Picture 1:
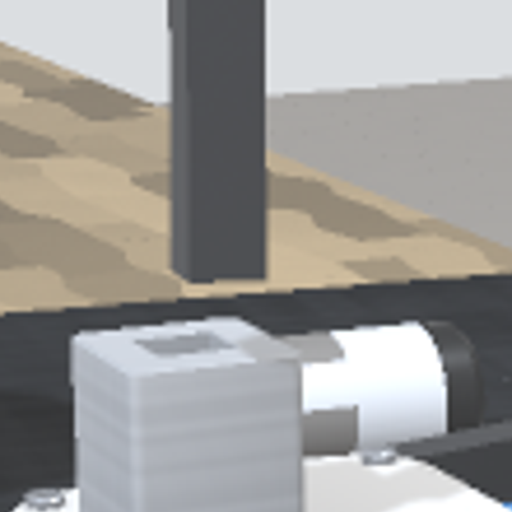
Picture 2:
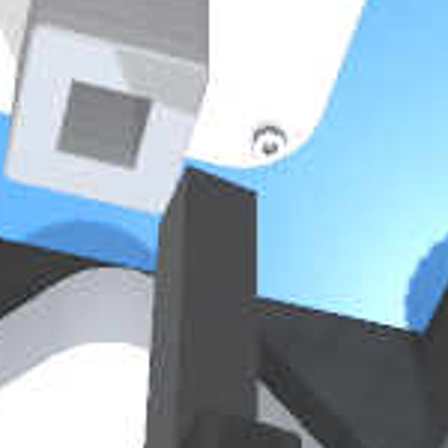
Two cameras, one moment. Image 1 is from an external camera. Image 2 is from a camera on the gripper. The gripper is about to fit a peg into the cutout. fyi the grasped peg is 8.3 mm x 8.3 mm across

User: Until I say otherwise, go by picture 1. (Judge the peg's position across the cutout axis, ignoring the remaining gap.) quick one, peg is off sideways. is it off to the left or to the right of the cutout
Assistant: to the right
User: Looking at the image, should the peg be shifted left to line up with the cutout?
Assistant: Yes
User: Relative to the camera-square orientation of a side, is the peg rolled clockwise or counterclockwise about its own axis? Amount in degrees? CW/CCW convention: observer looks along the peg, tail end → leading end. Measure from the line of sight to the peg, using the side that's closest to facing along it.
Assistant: Unclear from this view: somewhere between 2 degrees counterclockwise and 30 degrees counterclockwise. I'd look again from closer, or from another side.
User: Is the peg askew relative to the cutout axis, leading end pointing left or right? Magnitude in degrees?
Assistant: Left, 1 degree
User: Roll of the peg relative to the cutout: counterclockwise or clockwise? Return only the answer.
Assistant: Clockwise
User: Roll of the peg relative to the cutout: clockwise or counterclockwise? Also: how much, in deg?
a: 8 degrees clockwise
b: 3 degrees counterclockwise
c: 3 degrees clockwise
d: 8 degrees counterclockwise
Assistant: a
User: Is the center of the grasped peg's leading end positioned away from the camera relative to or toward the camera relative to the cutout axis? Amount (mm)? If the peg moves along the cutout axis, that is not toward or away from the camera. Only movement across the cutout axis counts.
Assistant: Toward, 11.6 mm
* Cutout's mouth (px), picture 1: (185,343)
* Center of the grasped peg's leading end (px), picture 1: (218,275)
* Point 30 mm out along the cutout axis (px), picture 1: (175,68)
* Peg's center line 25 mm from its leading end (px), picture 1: (217,36)
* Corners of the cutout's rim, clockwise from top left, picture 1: (131,339), (209,330), (239,347), (160,356)
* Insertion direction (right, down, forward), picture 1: [0.00, 0.96, 0.28]
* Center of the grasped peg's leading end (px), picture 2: (206,208)
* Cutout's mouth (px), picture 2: (103,126)
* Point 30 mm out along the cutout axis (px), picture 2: (91,297)
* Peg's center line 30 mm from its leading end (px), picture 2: (201,382)
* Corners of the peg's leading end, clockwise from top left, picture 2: (187,164), (256,191), (225,250), (158,225)
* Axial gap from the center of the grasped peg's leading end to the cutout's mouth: 9.9 mm
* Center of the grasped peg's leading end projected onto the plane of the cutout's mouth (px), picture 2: (206,156)
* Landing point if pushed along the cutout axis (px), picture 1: (221,367)
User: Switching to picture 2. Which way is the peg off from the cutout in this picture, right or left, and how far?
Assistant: Right, 11.8 mm
